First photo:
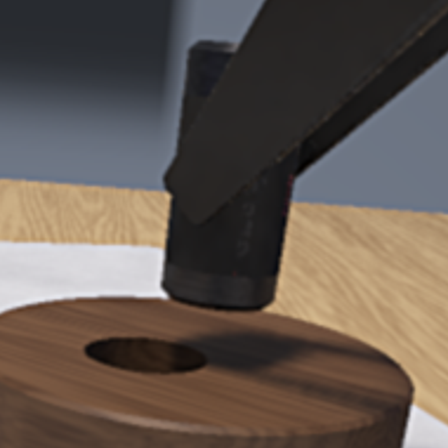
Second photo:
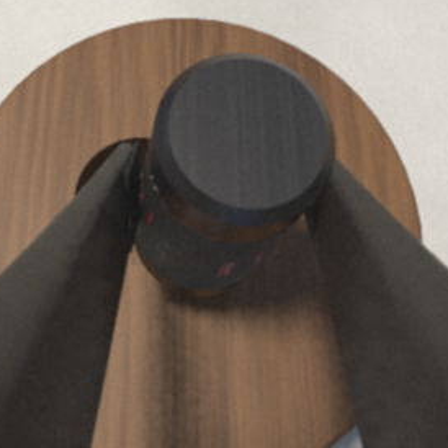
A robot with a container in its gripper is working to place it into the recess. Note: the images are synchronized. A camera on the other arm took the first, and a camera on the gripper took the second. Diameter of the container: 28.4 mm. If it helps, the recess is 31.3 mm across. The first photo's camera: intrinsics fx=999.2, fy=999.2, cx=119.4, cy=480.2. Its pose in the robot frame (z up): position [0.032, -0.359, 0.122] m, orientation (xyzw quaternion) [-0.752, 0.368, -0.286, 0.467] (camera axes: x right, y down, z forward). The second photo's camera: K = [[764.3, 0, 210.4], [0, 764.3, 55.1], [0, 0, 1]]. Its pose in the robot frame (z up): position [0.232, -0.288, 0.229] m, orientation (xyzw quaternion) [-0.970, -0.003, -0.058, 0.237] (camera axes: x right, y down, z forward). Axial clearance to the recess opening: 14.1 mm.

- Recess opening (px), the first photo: (146, 354)
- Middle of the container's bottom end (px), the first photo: (216, 300)
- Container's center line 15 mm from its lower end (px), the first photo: (225, 239)
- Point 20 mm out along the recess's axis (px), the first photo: (154, 274)
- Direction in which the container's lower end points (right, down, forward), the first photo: [-0.10, 0.92, 0.37]
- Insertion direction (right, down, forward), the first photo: [-0.09, 0.91, 0.40]
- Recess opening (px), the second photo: (140, 198)
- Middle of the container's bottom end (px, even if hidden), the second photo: (197, 230)
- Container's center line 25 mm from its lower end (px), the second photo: (215, 195)
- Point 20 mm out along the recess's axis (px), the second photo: (143, 171)
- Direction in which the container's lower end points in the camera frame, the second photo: [-0.15, 0.46, 0.87]
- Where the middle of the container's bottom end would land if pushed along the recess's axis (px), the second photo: (191, 246)
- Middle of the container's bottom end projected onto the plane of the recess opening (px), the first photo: (209, 355)
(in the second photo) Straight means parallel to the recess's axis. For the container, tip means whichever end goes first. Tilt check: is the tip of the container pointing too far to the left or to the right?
left
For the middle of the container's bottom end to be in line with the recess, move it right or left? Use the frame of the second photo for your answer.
Left
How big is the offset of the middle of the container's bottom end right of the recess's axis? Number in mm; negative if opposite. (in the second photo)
14.3
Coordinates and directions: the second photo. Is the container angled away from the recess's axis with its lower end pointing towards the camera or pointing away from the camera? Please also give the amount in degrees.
1° towards
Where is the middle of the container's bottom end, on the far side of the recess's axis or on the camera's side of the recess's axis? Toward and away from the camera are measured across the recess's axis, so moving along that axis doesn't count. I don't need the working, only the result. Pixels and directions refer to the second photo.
Camera's side
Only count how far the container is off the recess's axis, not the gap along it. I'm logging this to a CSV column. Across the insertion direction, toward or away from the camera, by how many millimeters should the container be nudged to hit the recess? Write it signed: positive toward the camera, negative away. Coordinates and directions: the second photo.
-8.3
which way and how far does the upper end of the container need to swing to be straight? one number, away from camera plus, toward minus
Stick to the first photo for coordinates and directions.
-2°
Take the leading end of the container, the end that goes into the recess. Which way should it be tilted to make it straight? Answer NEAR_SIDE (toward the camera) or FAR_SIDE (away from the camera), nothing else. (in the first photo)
FAR_SIDE
